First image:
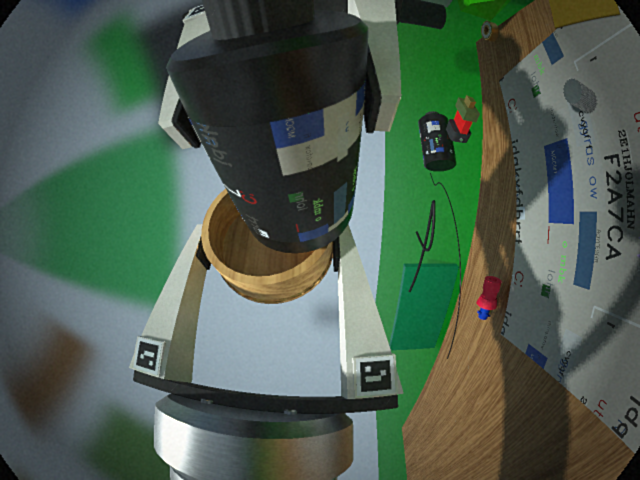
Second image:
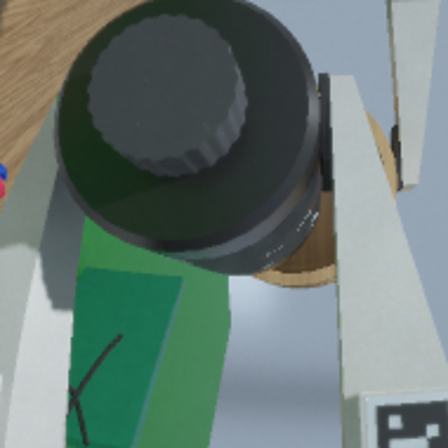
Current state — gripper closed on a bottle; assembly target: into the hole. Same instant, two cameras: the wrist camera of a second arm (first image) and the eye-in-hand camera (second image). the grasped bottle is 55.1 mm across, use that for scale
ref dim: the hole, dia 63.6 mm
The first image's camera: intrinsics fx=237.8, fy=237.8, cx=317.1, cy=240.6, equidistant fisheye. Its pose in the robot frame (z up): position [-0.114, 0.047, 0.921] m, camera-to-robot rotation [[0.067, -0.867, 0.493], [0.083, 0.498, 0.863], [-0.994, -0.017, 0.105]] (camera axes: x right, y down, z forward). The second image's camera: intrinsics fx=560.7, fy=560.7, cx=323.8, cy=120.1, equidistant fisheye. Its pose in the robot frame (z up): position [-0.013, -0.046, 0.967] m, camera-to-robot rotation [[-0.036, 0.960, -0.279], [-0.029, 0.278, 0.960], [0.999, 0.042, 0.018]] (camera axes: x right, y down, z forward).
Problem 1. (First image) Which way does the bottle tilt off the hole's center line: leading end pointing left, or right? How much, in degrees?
4 degrees right
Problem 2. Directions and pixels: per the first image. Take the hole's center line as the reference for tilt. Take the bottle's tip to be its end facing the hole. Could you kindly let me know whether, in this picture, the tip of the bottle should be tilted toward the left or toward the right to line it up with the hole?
The tip should be tilted toward the left.
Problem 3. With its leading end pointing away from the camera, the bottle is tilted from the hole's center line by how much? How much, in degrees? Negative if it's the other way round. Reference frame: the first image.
+1
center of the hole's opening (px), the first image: (265, 218)
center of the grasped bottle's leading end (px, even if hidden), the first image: (298, 205)
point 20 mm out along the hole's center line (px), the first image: (257, 193)
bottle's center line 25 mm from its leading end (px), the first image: (291, 171)
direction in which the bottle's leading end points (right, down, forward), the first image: [0.06, 0.46, 0.89]
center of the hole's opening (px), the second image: (292, 180)
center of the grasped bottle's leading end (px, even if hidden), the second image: (239, 195)
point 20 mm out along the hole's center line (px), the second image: (285, 169)
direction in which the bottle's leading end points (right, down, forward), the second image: [0.00, 0.32, 0.95]
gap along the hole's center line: 4.1 mm
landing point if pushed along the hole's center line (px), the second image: (242, 197)
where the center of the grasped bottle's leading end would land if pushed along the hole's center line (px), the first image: (299, 210)
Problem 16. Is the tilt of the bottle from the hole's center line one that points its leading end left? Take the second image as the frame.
yes
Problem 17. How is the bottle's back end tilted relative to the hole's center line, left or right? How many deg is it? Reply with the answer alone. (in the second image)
3 degrees right
